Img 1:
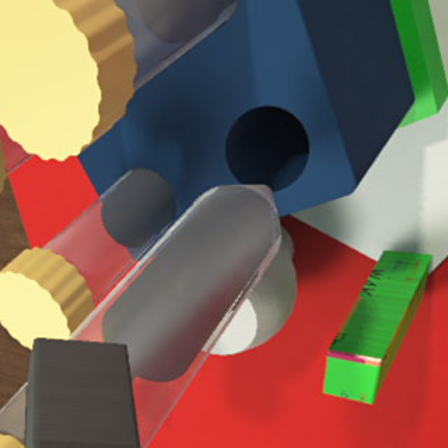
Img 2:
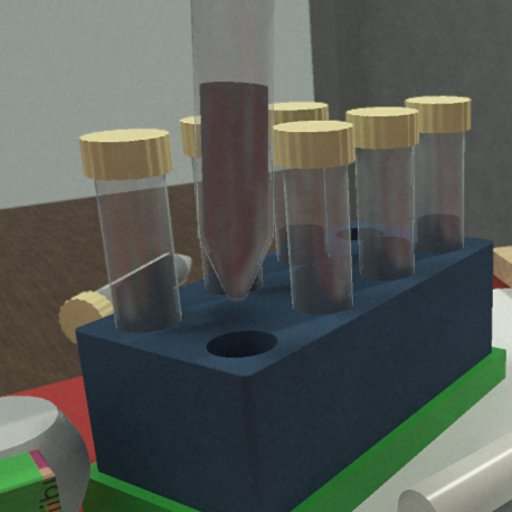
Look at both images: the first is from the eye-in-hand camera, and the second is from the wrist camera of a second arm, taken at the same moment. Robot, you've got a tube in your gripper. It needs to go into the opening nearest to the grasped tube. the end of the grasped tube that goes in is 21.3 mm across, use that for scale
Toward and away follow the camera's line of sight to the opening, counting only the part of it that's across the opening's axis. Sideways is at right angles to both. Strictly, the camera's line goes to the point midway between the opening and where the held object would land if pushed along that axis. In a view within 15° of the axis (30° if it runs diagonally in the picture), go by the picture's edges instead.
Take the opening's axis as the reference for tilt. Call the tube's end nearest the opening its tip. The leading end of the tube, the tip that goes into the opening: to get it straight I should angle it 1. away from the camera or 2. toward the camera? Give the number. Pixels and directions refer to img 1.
2

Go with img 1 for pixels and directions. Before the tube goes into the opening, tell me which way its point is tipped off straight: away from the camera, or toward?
Away
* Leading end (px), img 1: (261, 195)
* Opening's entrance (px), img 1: (265, 151)
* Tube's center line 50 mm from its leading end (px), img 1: (171, 308)
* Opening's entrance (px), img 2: (242, 343)
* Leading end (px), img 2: (237, 297)
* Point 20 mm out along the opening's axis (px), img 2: (236, 282)
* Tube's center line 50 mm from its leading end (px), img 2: (234, 127)
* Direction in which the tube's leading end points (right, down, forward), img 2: [-0.06, 0.94, 0.35]
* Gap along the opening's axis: 17.4 mm
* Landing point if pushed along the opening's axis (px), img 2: (242, 352)
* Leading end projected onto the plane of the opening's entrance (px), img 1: (288, 163)
